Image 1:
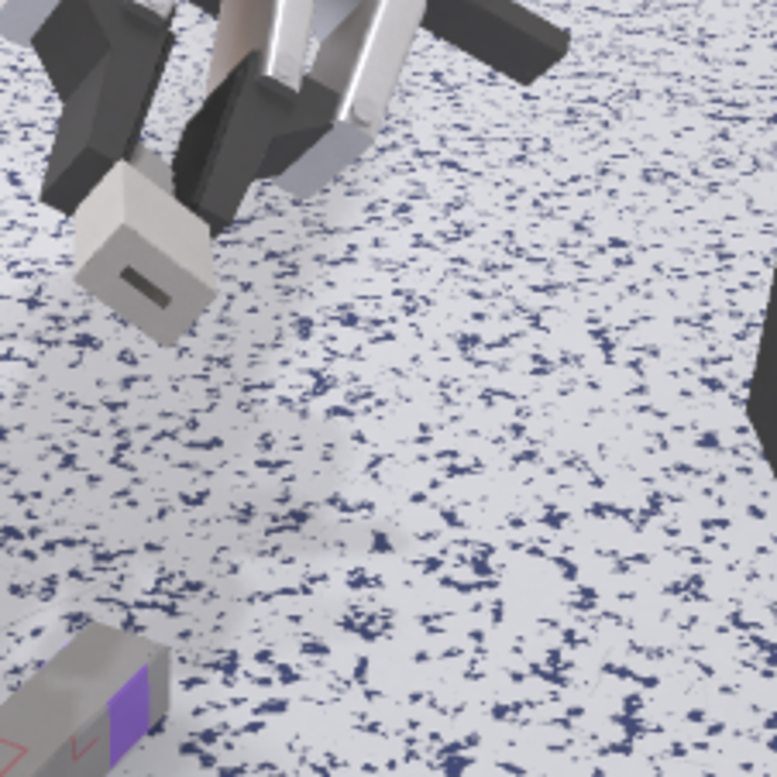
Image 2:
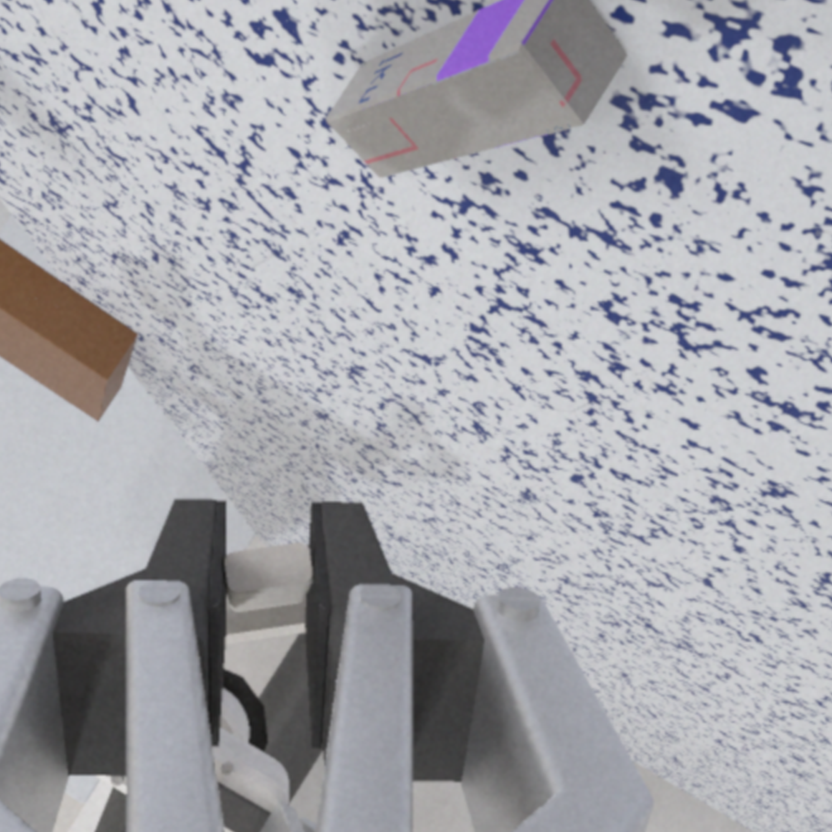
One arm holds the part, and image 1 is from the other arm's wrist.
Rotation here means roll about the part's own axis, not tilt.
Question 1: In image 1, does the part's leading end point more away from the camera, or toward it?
Toward

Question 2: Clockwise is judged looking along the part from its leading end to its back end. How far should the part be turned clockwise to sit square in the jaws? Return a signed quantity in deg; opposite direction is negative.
-10

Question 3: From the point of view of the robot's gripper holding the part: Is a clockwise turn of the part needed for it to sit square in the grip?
Yes

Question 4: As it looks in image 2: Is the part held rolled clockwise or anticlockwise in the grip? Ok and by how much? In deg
Anticlockwise, 10 degrees

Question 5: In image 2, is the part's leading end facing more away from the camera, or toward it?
Away
